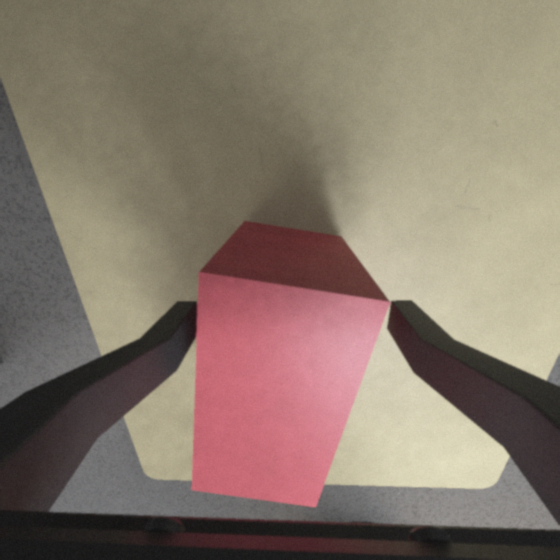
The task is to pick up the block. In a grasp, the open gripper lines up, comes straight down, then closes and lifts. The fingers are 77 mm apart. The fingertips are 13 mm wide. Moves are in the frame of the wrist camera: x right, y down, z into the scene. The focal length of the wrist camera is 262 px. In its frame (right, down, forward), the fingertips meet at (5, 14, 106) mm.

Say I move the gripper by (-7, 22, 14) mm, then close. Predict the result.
It's held firmly, and lifts cleanly.

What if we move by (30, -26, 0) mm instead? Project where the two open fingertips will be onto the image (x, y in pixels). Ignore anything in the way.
(271, 252) and (463, 250)

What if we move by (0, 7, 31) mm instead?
(217, 321) and (364, 321)

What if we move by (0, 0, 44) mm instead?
(222, 305) and (356, 304)

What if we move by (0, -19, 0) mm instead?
(199, 268) and (389, 266)

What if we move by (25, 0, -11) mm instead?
(257, 319) and (472, 319)

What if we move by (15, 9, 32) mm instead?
(244, 324) and (391, 324)
